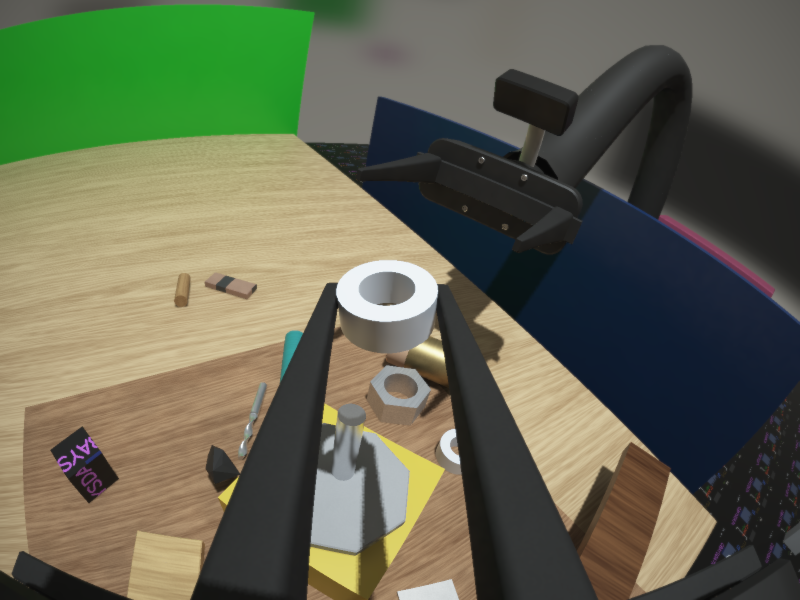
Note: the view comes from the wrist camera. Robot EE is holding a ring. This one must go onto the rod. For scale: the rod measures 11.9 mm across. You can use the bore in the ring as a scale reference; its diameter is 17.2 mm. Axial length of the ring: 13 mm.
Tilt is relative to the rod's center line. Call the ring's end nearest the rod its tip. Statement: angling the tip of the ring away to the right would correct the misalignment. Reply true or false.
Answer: false
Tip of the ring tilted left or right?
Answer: Right
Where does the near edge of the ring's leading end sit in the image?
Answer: (382,354)
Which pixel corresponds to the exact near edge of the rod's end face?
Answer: (349,425)
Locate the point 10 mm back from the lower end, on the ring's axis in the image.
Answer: (387,295)
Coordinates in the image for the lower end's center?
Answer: (387,319)
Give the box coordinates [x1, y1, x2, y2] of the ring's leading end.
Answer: [340, 291, 435, 354]
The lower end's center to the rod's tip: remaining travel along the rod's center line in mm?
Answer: 52 mm
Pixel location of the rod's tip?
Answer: (351,414)
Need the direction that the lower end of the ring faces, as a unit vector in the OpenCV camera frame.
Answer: [0.00, 0.78, 0.62]
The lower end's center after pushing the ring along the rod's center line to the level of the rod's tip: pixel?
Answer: (366,419)
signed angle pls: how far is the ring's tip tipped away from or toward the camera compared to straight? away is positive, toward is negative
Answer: +5.4°
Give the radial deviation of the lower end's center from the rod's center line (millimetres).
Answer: 6 mm
